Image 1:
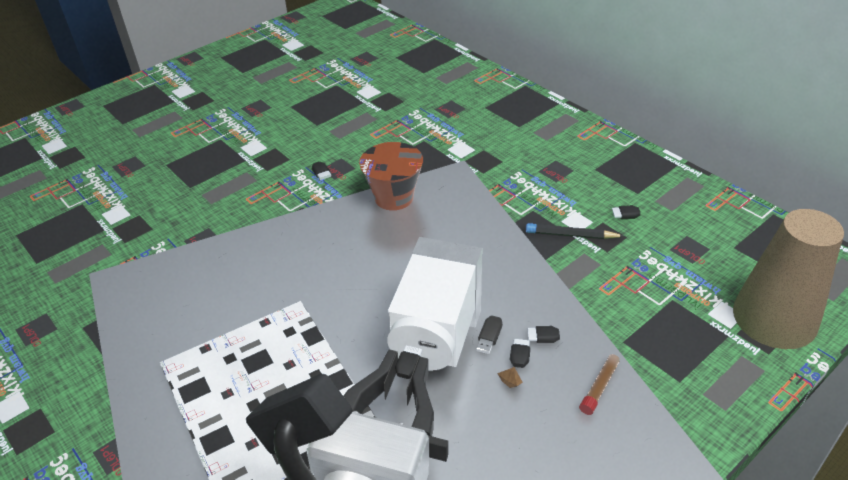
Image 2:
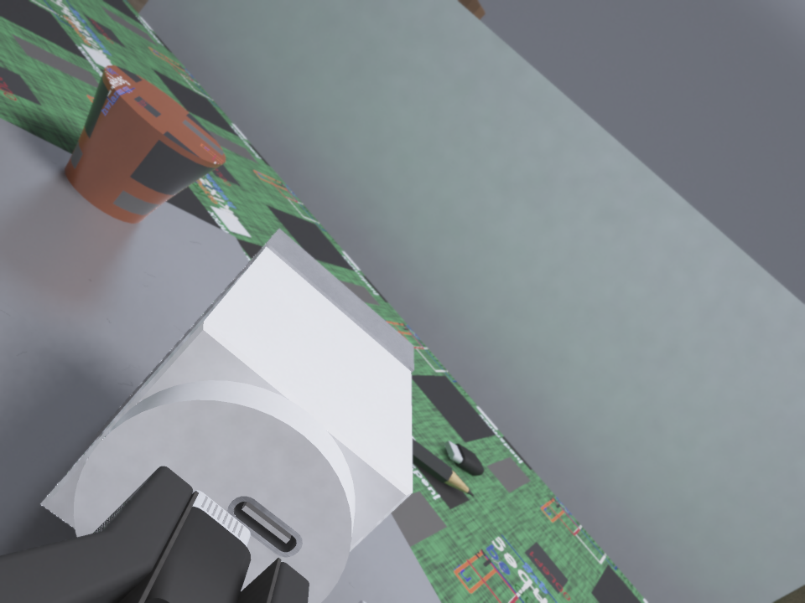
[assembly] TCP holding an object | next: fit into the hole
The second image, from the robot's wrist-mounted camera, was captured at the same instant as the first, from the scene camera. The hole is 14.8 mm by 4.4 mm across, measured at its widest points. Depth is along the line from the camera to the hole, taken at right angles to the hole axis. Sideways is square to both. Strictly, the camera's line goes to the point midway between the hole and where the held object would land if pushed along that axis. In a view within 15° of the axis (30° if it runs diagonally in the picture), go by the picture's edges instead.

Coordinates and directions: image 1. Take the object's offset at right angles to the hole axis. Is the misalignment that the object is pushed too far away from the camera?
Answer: Yes
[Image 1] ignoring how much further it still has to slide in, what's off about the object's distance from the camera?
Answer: it's too far
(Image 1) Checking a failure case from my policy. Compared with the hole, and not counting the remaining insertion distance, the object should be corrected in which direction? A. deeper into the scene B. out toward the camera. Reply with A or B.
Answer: B
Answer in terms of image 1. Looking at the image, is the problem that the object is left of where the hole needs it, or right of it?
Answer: It's left of it.
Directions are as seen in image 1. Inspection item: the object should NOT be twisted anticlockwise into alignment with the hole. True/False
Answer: False
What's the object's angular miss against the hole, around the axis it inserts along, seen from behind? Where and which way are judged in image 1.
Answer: 2 degrees clockwise
